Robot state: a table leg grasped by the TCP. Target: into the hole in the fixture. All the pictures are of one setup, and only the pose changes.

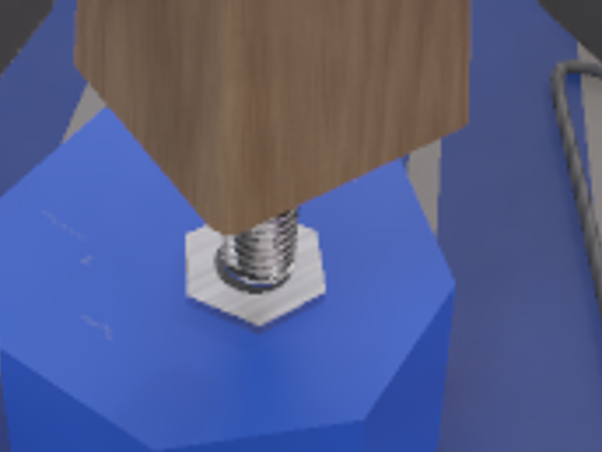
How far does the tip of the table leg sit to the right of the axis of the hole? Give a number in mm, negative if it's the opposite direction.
+1
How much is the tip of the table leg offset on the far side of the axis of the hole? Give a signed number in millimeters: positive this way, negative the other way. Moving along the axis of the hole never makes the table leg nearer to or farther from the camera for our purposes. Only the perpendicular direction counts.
-5
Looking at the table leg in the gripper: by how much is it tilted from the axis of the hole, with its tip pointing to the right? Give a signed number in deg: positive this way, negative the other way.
-1

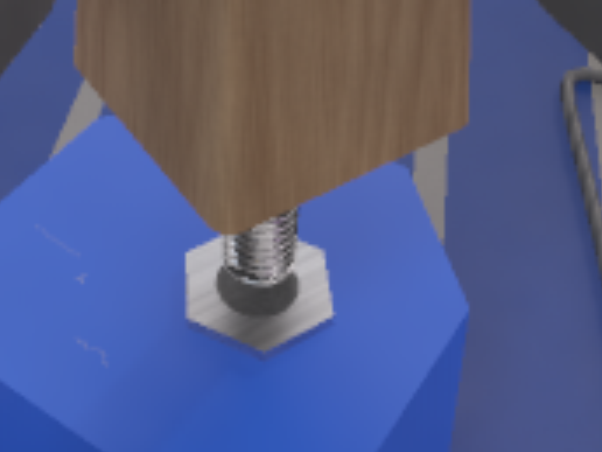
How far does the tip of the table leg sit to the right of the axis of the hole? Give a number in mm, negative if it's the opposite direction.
0
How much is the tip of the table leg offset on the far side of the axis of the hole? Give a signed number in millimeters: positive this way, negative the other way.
+1
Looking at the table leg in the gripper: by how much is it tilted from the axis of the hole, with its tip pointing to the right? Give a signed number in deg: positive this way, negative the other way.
0

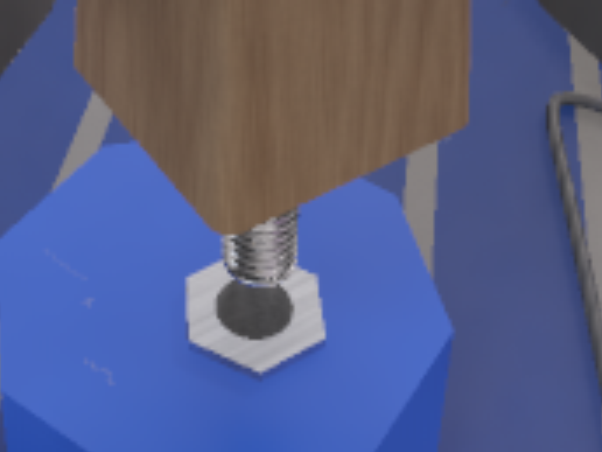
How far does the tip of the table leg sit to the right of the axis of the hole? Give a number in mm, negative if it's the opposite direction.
0
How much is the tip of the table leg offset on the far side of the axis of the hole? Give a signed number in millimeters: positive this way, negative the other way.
-4
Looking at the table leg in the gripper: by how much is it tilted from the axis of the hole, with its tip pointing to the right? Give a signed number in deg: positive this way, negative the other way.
0

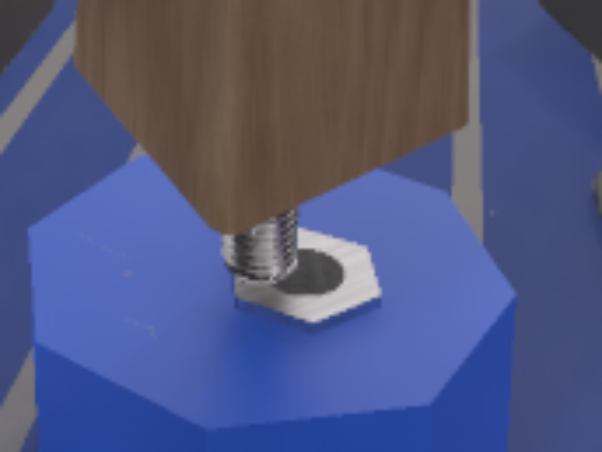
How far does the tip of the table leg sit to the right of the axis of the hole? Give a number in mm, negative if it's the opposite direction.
-5
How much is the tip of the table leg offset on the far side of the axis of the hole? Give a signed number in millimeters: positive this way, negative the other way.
-1
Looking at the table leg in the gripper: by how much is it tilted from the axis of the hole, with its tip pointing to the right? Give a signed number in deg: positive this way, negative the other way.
-1

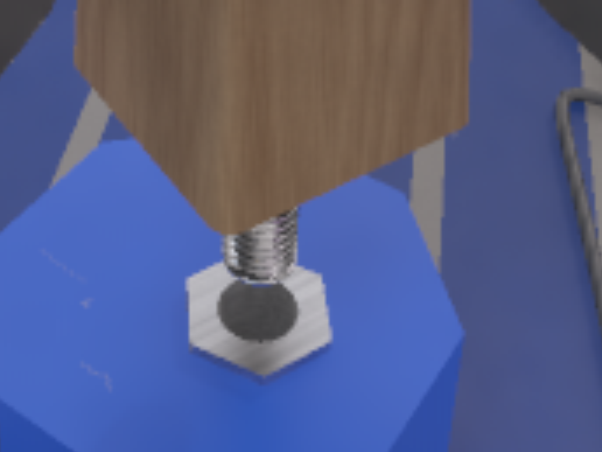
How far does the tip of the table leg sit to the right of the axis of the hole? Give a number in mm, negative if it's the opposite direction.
0
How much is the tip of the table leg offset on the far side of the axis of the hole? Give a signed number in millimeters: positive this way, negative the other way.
0
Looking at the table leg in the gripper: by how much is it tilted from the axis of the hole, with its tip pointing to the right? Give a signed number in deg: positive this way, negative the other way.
0

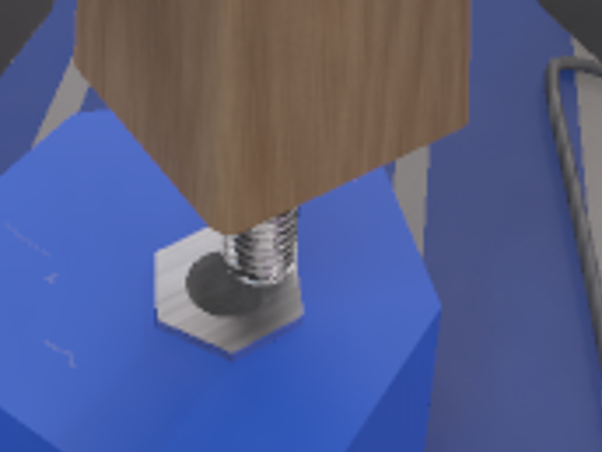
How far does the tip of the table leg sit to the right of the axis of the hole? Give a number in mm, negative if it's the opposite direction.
+3
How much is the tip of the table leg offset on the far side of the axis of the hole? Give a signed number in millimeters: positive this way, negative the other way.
+2
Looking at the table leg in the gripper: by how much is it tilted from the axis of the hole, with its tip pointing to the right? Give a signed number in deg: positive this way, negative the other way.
-1

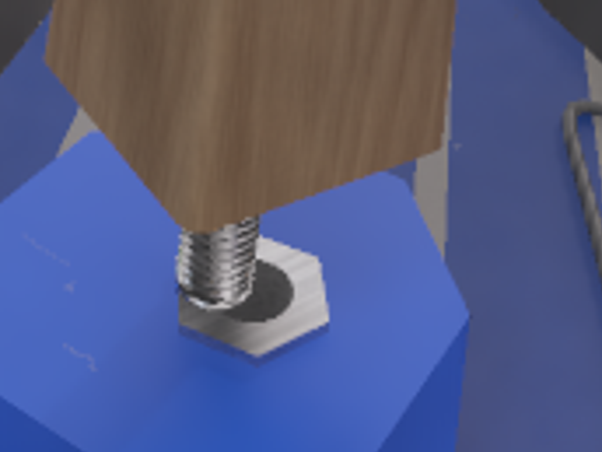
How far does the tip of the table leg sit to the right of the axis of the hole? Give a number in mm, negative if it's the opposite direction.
-4
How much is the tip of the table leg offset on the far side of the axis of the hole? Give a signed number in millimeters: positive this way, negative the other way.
0
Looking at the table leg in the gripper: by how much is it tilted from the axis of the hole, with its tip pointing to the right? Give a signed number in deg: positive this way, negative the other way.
-6

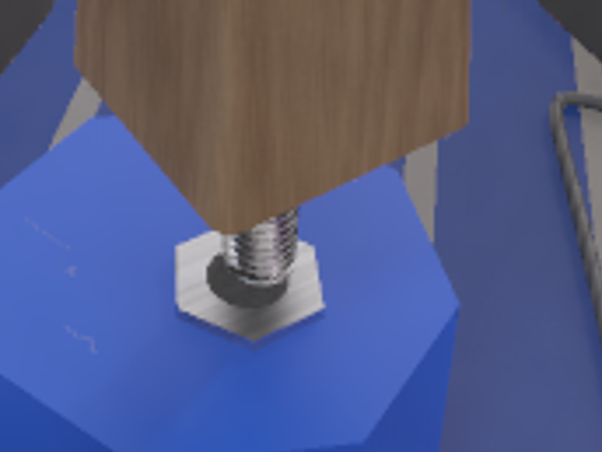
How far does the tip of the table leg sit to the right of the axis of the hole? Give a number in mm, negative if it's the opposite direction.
+1
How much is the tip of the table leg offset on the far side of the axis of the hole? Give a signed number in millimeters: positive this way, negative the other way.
+1
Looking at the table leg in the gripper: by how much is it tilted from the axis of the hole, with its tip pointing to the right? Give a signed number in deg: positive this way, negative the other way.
+1
